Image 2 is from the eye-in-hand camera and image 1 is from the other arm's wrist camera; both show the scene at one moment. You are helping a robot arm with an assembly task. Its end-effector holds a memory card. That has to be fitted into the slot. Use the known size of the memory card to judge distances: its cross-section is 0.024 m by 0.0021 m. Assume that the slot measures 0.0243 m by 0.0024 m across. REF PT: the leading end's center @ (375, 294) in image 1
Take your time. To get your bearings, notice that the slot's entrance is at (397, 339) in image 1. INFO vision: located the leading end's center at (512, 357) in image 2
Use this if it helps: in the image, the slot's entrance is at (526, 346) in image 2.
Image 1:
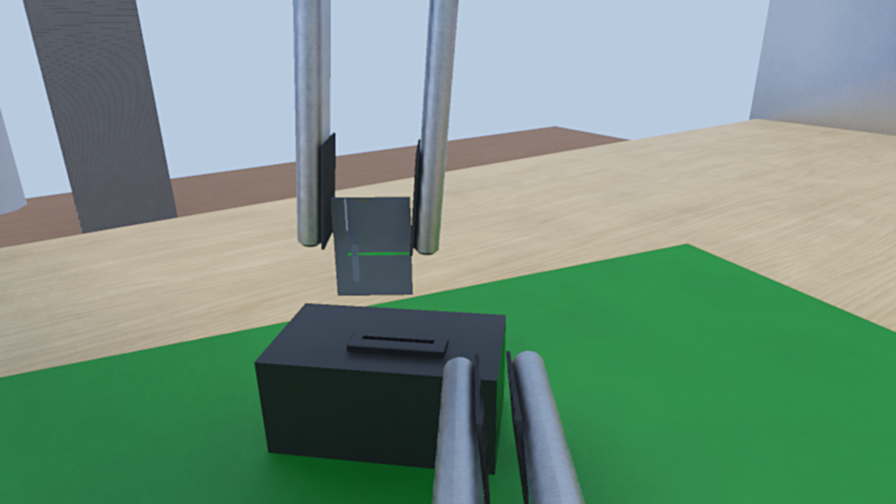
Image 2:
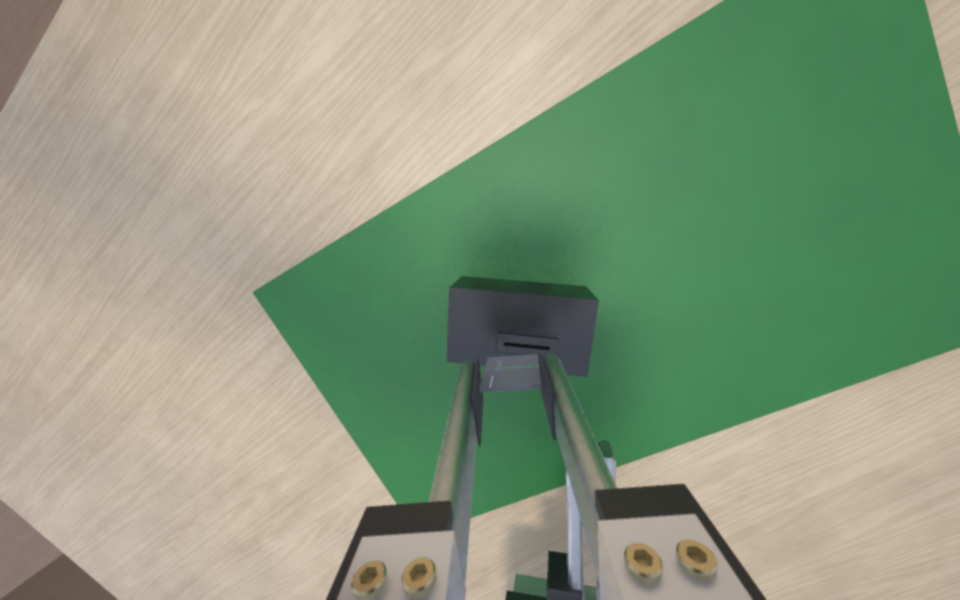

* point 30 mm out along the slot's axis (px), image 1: (393, 255)
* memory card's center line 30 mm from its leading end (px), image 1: (371, 203)
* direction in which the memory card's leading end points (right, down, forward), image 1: [0.00, 0.95, 0.32]
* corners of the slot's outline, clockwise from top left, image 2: (503, 341), (550, 346), (549, 350), (503, 345)
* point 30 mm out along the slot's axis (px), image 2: (526, 372)
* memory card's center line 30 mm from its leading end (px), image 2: (510, 386)
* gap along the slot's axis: 16.2 mm
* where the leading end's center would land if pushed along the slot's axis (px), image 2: (514, 345)
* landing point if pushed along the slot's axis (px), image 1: (378, 338)
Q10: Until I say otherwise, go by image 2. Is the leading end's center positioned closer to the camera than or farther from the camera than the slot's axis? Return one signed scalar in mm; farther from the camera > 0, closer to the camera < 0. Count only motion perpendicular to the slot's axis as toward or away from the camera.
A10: -0.1
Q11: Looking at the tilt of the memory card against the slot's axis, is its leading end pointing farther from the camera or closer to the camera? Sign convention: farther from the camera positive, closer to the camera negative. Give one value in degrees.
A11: 3
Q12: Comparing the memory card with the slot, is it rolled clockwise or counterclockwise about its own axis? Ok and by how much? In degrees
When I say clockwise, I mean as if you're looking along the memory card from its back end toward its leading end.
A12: counterclockwise, 10°
